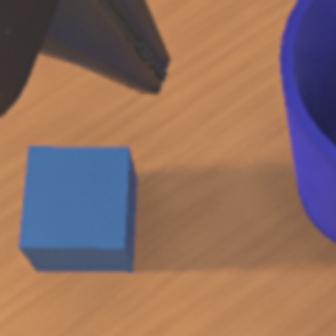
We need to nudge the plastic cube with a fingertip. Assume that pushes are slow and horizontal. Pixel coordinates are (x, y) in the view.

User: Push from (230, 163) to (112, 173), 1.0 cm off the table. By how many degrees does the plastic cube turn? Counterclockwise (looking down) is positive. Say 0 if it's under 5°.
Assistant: 37
